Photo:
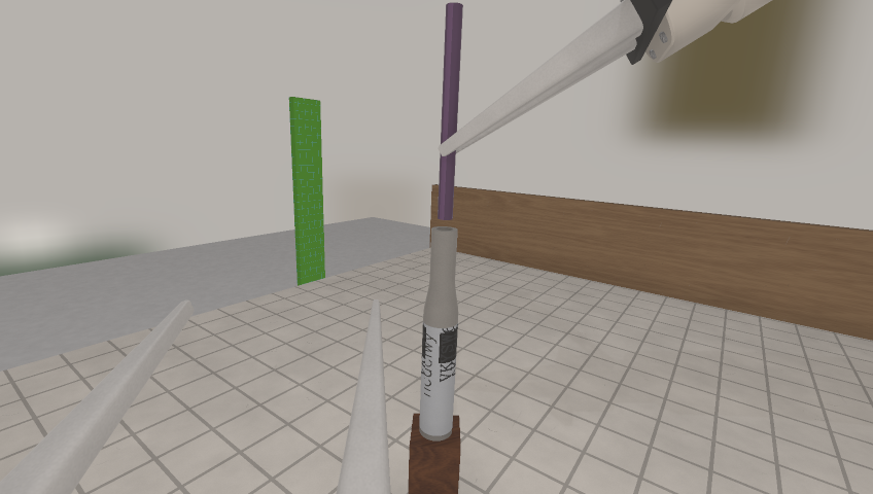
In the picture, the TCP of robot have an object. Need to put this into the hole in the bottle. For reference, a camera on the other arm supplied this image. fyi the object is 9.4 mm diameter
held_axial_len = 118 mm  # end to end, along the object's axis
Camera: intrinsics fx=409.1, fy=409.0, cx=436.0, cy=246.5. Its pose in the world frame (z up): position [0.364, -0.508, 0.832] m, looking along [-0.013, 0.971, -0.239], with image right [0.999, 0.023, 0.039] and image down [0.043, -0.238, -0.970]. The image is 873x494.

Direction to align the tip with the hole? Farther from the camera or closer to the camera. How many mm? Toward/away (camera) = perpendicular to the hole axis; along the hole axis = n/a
Can't tell exactly from this view: probably between 12 mm closer and 2 mm farther. A closer look or another angle would help.

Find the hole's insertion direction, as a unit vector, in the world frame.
[0.00, 0.00, -1.00]

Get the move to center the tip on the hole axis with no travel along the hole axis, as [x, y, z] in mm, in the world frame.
[0.1, -0.2, 0.0]

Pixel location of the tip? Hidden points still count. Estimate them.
(445, 218)

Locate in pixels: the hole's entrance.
(444, 228)

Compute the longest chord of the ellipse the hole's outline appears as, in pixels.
16 px

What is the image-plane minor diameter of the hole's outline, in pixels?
3 px

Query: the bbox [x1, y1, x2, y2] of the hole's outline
[436, 227, 452, 230]

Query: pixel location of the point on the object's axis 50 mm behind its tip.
(448, 134)

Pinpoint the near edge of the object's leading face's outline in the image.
(444, 220)

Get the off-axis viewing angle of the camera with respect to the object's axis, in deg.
80°

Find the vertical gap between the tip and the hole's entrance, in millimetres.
6 mm

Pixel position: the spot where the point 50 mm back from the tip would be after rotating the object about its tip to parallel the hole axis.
(448, 134)

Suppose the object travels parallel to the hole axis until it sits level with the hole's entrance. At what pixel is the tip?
(444, 228)
